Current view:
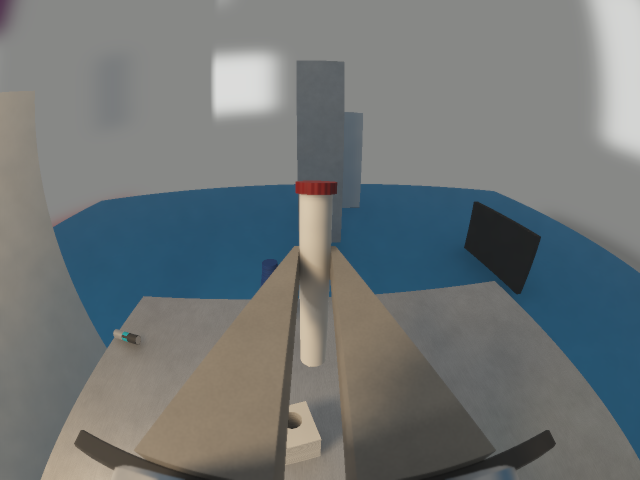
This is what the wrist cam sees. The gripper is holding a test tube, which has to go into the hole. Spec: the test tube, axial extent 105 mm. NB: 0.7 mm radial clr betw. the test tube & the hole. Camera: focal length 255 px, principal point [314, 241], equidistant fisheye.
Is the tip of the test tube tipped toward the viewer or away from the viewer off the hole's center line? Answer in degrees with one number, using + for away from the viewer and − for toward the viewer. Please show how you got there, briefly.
If it were straight, the test tube would be seen about 39° from end-on
It's seen about 47° from end-on
Its upper end leans 47 - 39 = 8° away from the viewer, so its tip points toward the viewer
Answer: -8
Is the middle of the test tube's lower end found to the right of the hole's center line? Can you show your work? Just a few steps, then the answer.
Tip at [313, 359], hole at [292, 420]
Gap along the axis ≈ 79.4 mm
Pushed straight in, it lands at [313, 415]
Its miss has a component of 22.0 px to the right
Scale that way ≈ 1.21 px/mm
Offset = 22.0 / 1.21 = 18.2 mm
Answer: yes
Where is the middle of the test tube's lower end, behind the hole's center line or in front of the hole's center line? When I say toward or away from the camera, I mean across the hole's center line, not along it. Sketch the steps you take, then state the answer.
Tip at [313, 359], hole at [292, 420]
Gap along the axis ≈ 79.4 mm
Pushed straight in, it lands at [313, 415]
Its miss has a component of 3.7 px away from the viewer
Scale that way ≈ 1.0 px/mm
Offset = 3.7 / 1.0 = 3.7 mm
Answer: behind
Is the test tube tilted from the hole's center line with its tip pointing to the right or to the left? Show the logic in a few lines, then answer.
Tip at [313, 359]
50 mm back along its center line: [314, 288]
If it were straight, that would be at [312, 295]
The difference has a component of 3.0 px to the right
At about 1.96 px/mm, that's 3.0 / 1.96 = 1.5 mm
Its upper end leans asin(1.5 / 50) = 2° that way, so its tip points to the left
Answer: left
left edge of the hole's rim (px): [281, 420]
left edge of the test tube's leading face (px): [301, 359]
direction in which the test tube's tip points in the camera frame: [-0.02, 0.96, 0.29]
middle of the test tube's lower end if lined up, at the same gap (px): [283, 365]
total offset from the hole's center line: 18.6 mm
